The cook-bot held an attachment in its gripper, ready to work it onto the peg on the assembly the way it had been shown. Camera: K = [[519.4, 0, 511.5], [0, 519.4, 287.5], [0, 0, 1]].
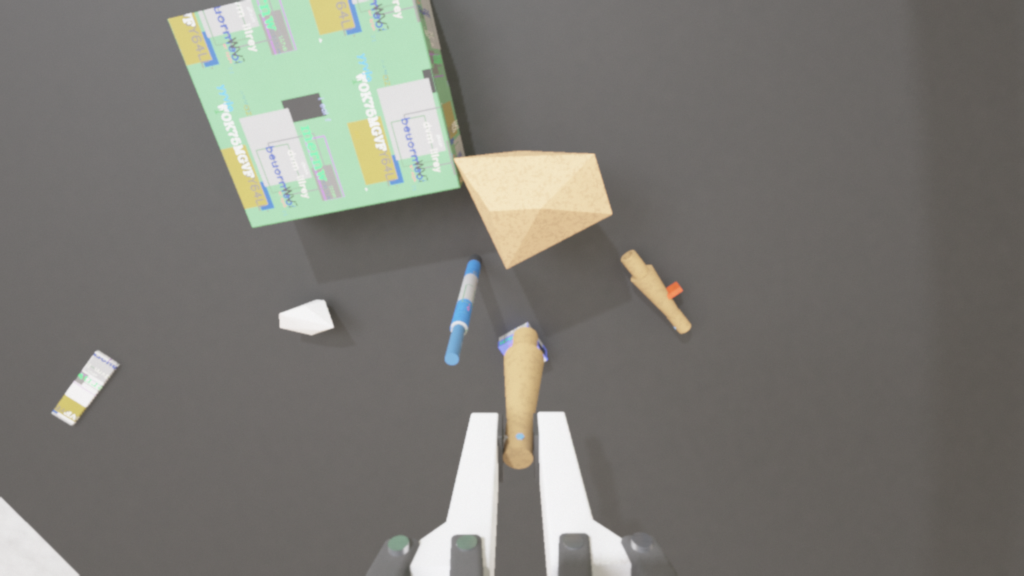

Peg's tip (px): [451, 359]
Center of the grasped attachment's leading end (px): [525, 336]
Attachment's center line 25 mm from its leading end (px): [523, 373]
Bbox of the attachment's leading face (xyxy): [513, 326, 537, 347]
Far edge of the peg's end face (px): [451, 365]
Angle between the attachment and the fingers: 14°
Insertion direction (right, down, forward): [0.02, -0.39, 0.92]
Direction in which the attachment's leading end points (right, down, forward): [0.06, -0.49, 0.87]
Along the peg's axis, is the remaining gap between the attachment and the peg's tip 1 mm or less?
Yes
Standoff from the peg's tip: 1 mm
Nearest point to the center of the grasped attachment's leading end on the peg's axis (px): [451, 359]
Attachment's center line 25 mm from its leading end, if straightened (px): [525, 367]
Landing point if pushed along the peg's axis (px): [525, 336]
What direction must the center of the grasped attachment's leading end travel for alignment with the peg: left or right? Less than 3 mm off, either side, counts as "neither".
Left
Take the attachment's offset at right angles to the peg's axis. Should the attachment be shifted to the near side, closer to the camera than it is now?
No
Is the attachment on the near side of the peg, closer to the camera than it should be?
Yes
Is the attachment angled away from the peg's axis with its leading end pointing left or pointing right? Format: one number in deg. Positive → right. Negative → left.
1
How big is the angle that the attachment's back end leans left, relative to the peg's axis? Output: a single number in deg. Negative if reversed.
1
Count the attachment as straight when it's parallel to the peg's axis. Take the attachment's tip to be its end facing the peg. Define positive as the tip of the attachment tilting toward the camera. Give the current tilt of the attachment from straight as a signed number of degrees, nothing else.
6
